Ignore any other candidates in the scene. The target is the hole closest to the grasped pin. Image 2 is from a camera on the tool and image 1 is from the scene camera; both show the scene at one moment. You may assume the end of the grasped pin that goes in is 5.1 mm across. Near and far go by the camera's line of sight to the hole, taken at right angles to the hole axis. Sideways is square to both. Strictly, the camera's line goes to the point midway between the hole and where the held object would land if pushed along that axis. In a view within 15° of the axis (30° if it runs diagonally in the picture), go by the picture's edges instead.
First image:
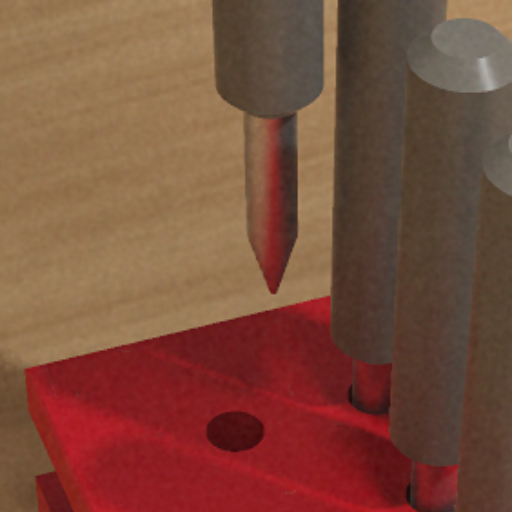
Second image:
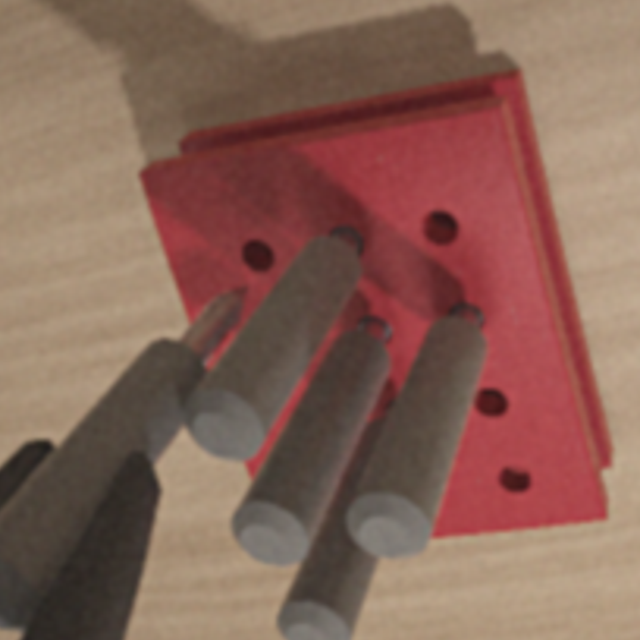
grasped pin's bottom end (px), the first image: (273, 291)
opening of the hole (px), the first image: (235, 431)
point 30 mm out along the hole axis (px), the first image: (231, 204)
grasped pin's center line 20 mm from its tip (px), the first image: (270, 130)
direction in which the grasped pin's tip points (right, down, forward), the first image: [-0.05, 0.70, 0.71]
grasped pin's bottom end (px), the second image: (245, 287)
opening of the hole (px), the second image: (258, 256)
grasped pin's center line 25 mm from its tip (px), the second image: (176, 370)
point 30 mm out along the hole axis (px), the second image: (185, 343)
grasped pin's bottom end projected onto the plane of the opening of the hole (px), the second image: (281, 243)
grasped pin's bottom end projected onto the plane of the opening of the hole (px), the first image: (273, 410)
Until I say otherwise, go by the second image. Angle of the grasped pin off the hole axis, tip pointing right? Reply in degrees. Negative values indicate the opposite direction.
1
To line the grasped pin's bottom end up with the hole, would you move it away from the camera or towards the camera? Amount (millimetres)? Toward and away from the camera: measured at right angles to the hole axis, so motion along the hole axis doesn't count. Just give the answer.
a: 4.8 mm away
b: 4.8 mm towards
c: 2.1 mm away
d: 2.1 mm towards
a
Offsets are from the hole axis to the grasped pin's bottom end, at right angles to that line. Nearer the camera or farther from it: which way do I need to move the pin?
Farther from it.
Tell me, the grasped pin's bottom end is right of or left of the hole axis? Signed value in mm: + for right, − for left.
1.6
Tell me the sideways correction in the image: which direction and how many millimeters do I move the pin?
Left, 1.6 mm
